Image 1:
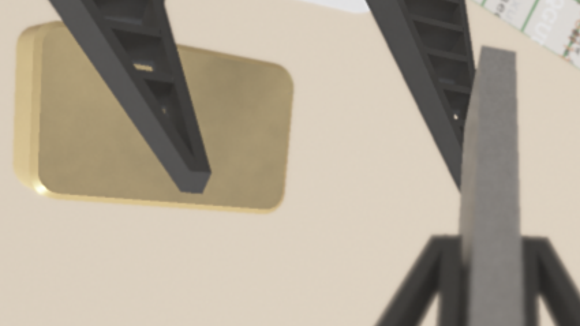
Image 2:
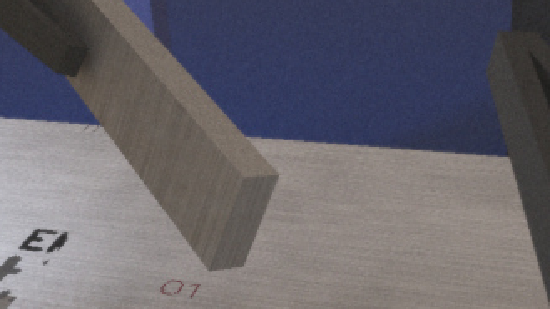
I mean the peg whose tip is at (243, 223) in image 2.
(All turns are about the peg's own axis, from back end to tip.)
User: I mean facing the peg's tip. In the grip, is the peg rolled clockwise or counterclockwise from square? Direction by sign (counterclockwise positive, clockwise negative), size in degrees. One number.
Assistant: +10

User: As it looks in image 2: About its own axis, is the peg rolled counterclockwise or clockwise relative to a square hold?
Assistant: counterclockwise

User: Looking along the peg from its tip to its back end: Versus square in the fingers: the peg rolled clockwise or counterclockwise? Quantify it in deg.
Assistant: counterclockwise, 10 degrees
